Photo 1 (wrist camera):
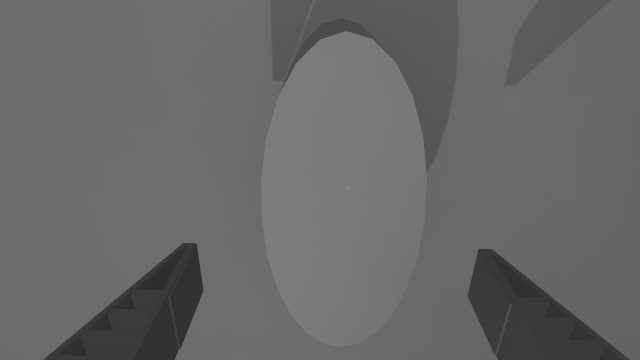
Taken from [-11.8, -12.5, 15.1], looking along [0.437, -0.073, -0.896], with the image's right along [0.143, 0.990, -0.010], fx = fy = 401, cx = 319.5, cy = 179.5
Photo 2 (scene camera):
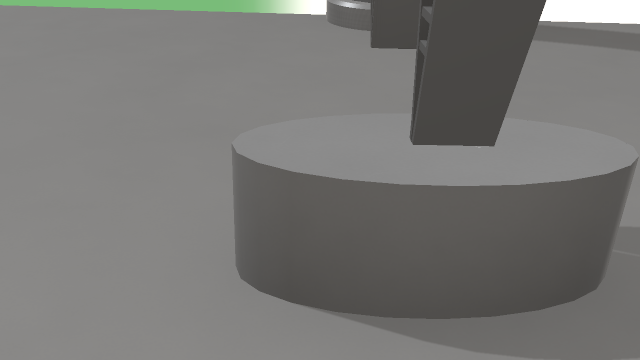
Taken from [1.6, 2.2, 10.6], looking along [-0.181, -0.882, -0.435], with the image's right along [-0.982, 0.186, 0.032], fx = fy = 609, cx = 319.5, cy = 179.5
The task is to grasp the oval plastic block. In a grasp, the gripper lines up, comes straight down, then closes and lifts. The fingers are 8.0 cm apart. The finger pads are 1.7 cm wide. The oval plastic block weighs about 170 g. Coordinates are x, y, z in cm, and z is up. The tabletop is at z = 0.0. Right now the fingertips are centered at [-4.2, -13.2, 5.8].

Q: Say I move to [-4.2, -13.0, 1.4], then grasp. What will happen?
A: It's held firmly, and lifts cleanly.

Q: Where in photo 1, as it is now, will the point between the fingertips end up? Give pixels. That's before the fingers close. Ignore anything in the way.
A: [339, 199]

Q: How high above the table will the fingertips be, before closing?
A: 1.4 cm

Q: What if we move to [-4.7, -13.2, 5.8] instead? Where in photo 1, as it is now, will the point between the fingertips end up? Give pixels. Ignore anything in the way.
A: [334, 255]

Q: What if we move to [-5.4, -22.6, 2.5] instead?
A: [79, 215]
